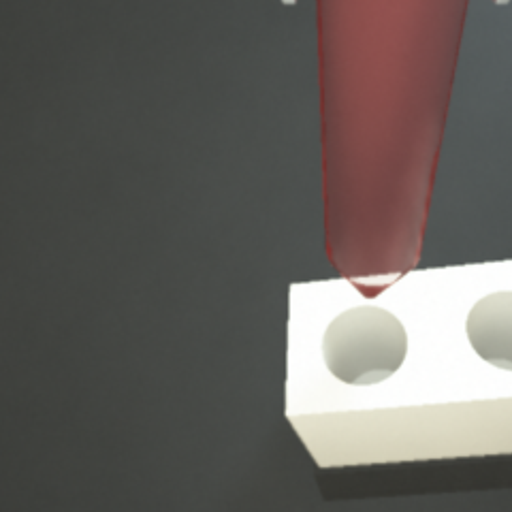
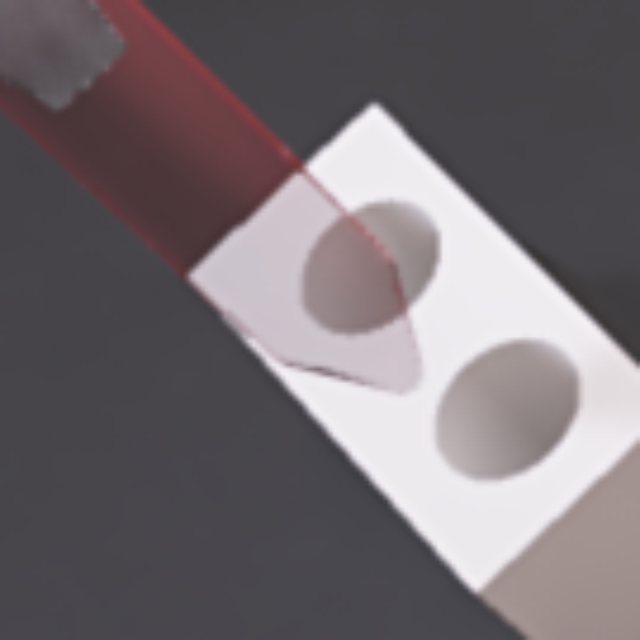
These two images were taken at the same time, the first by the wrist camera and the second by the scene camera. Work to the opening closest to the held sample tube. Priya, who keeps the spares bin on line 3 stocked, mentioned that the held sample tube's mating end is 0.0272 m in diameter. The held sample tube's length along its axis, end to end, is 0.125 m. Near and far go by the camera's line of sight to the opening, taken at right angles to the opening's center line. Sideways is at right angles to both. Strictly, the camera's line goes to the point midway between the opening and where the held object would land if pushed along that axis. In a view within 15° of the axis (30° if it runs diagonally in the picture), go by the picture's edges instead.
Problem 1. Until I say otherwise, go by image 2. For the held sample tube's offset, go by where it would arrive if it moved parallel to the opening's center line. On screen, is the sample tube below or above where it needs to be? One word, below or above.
below

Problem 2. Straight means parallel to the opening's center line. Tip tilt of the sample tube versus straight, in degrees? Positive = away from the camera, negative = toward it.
-9°

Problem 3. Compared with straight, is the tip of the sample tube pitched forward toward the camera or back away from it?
The tip is pitched forward toward the camera.

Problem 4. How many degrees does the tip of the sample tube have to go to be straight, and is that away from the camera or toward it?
9°, away from the camera

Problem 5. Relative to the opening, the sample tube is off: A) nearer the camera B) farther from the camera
B
